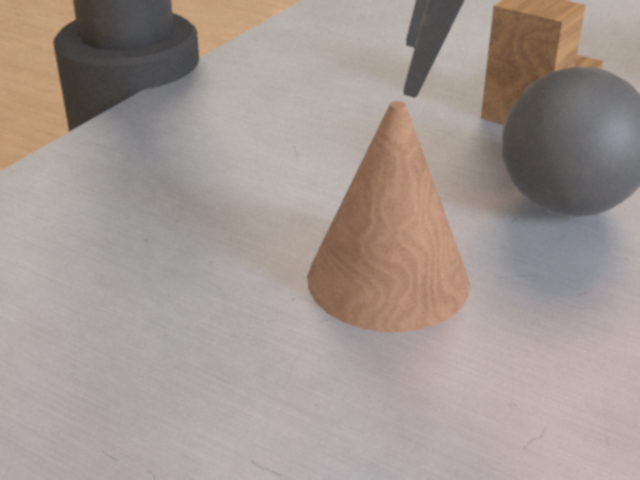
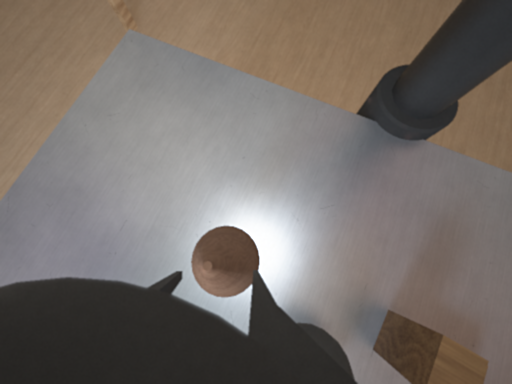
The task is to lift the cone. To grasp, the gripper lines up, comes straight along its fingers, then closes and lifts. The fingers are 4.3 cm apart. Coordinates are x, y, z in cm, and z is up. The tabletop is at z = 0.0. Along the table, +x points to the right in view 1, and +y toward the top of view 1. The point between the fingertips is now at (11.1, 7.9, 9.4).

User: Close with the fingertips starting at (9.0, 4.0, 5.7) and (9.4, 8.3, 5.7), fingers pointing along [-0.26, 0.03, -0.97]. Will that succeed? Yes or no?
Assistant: No
